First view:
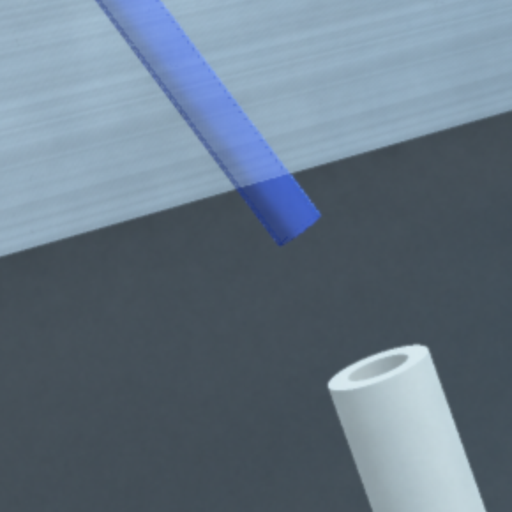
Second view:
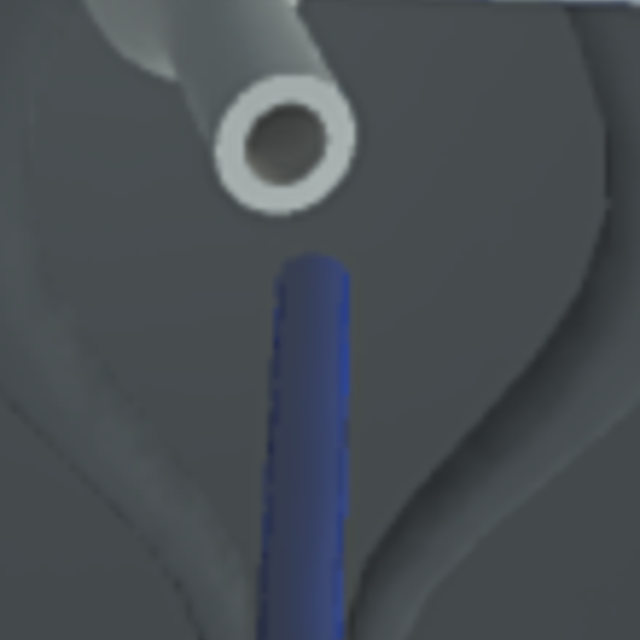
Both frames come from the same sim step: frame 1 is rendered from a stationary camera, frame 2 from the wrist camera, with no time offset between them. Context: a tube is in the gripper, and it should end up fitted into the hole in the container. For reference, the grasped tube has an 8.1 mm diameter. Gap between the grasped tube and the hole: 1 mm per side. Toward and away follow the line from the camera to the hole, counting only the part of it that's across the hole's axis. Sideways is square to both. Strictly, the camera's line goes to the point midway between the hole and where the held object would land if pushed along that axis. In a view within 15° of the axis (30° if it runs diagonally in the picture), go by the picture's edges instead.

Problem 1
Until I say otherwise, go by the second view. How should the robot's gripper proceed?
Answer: Tilt the tube's rear end 17.3° right, pivoting on its tip. Move the tube 4.1 mm right and 1.5 mm to the near side. Then guide it straight in.
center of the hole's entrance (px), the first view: (378,367)
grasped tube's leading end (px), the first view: (299,230)
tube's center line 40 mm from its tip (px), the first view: (146,25)
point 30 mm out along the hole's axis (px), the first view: (314,190)
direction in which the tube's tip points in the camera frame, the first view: [0.59, 0.80, 0.03]
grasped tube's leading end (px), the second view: (313,284)
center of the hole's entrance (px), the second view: (285,145)
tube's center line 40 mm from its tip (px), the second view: (302,548)
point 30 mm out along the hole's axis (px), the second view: (353,280)
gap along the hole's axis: 25.0 mm
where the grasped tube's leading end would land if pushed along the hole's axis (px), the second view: (260,172)
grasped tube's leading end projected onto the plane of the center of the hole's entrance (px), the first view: (352,378)
